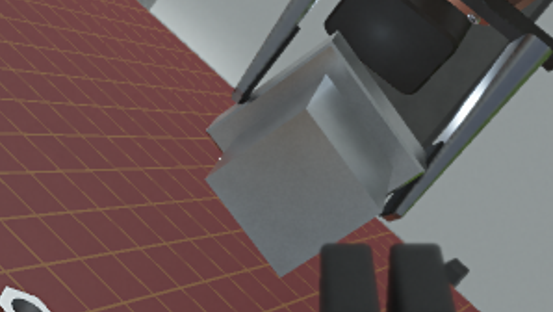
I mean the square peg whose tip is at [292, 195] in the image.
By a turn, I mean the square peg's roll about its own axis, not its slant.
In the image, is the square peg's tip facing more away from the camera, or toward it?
Toward

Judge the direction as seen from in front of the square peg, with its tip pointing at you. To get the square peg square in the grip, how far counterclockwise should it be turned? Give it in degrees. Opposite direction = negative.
+15.9
